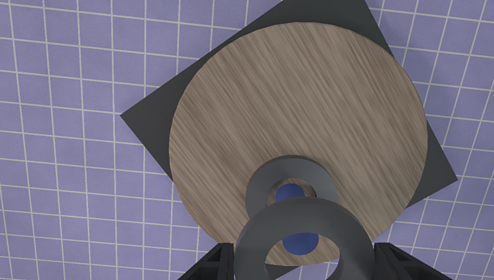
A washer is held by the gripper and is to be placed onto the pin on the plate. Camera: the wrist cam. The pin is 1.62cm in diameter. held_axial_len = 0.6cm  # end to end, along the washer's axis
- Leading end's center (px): [301, 256]
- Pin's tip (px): [300, 239]
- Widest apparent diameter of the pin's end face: 37 px
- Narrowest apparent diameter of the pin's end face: 31 px
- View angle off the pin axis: 35°
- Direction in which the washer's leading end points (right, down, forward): [0.00, -0.31, 0.95]
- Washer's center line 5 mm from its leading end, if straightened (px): [303, 265]
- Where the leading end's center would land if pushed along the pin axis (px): [294, 222]

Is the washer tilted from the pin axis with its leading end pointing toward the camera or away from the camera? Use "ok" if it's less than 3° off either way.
ok

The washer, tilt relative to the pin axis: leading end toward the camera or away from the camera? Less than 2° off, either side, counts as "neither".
neither

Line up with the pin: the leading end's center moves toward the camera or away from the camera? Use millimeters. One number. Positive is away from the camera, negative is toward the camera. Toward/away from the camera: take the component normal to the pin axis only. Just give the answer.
9.0

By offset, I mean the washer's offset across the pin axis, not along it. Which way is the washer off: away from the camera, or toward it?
toward
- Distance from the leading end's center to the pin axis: 9.1 mm
